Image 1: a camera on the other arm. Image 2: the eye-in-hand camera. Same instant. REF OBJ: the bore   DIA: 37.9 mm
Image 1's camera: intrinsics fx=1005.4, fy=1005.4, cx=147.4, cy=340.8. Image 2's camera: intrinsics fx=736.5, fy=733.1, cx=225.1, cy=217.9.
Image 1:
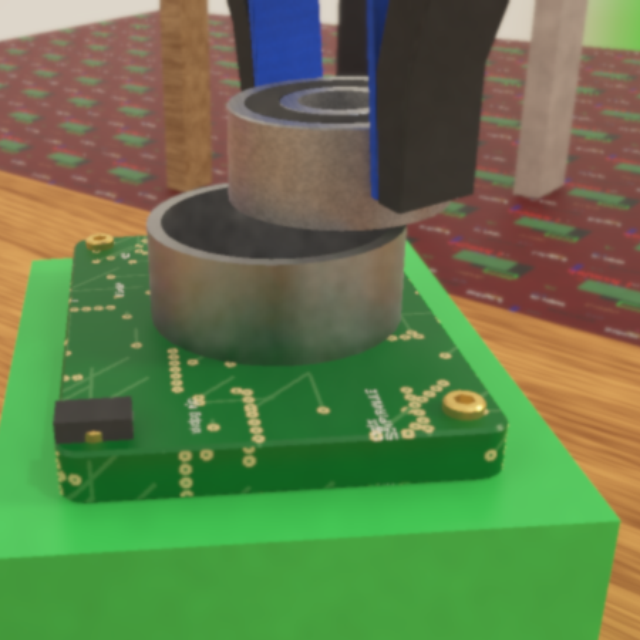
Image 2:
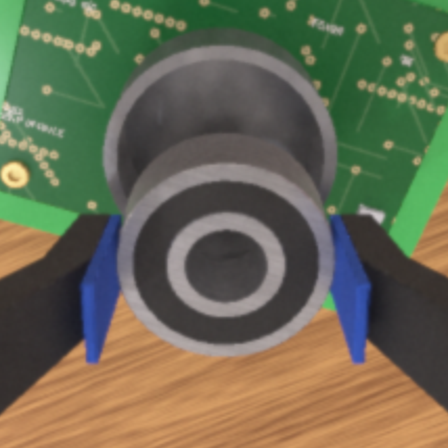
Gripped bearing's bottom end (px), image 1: [338, 193]
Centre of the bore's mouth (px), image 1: [274, 217]
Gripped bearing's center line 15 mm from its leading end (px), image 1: [341, 104]
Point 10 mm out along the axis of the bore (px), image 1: [275, 158]
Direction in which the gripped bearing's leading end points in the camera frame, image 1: [0.05, 0.90, 0.44]
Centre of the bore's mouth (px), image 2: [220, 162]
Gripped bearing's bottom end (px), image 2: [224, 226]
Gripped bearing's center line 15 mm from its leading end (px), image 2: [226, 265]
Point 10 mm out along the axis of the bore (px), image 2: [221, 182]
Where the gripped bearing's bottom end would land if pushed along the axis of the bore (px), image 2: [224, 222]
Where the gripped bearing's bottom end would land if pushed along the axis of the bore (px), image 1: [337, 205]

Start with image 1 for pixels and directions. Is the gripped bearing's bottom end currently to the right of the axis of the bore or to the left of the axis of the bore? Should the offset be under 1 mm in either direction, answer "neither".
Right

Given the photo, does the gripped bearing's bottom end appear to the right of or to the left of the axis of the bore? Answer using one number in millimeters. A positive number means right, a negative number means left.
10.3

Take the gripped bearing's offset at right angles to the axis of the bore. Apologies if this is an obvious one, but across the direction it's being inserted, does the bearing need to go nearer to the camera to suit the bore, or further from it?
nearer

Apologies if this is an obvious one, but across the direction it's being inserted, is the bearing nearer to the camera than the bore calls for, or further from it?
further
